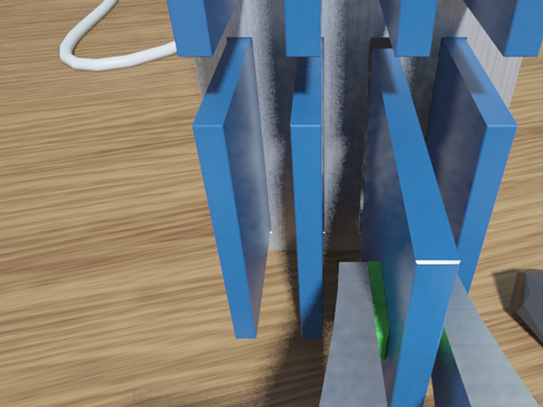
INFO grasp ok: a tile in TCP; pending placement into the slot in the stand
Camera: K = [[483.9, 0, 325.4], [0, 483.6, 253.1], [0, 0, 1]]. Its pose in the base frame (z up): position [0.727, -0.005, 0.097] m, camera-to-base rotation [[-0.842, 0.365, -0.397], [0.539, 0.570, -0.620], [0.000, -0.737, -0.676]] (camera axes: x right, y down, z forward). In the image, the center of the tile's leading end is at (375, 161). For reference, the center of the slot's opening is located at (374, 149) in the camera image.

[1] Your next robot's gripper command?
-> It's lined up and straight, so push it straight in.
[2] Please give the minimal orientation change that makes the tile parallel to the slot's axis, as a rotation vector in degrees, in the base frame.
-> [0, 0, 0]
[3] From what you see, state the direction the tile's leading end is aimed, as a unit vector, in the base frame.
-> [-0.54, -0.84, 0.00]
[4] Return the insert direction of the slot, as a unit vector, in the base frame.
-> [-0.54, -0.84, 0.00]
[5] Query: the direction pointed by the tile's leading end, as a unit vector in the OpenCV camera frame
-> [0.00, -0.67, 0.74]
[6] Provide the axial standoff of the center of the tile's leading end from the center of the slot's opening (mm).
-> 5
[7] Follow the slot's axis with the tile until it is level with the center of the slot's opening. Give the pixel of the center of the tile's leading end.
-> (374, 149)
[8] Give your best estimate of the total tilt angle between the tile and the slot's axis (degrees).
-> 0.1
